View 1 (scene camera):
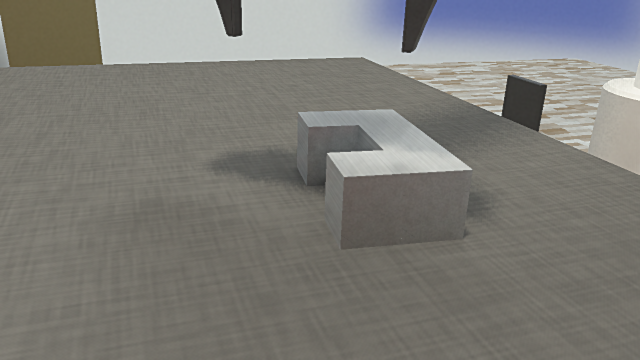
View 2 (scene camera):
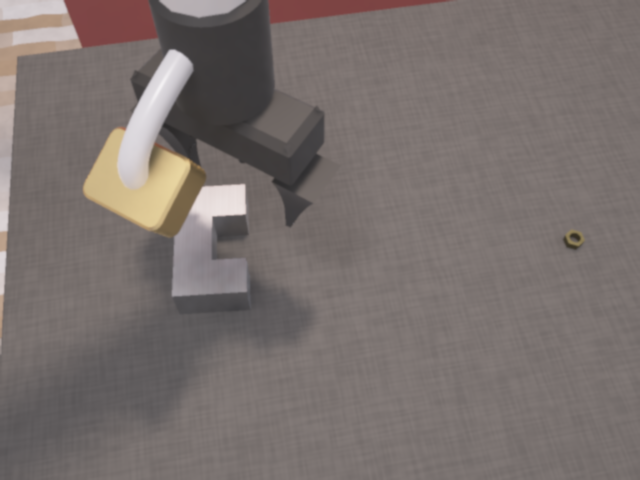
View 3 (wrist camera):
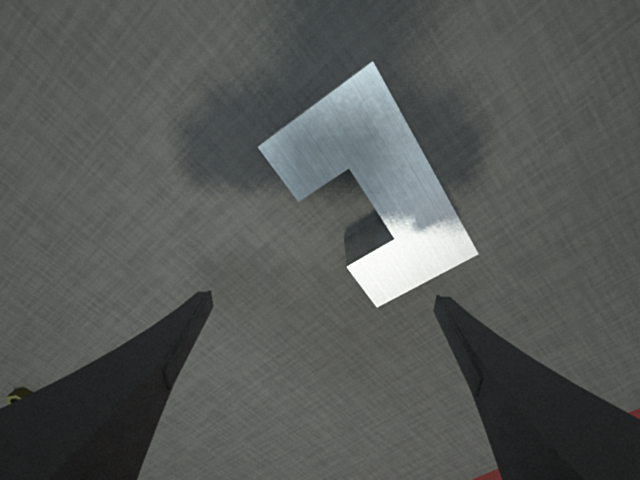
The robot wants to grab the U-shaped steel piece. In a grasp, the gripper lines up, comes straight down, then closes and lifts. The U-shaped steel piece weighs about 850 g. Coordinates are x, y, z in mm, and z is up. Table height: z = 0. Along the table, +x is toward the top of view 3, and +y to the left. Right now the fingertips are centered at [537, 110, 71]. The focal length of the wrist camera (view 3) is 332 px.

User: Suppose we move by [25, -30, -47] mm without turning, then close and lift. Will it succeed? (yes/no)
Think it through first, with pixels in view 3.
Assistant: Open fingertips: [311, 183] and [483, 186]
Their height above the table: 24 mm
Way in: a finger hits the U-shaped steel piece at [308, 179].
Answer: no
